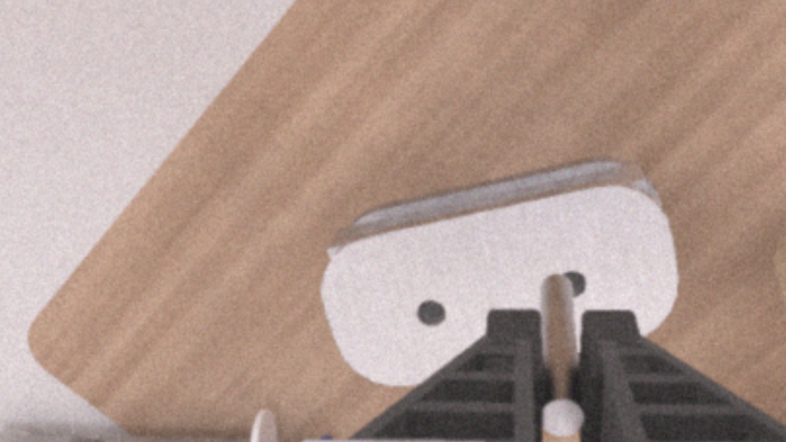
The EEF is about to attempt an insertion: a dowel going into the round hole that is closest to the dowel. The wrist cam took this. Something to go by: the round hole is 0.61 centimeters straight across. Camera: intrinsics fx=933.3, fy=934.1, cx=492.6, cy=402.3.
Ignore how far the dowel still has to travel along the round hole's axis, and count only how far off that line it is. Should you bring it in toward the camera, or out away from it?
Out away from it

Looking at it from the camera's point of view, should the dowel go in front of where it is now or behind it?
behind

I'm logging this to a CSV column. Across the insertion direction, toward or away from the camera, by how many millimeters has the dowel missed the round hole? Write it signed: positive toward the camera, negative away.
10.1

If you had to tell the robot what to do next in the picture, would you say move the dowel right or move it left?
I'd say move it right.
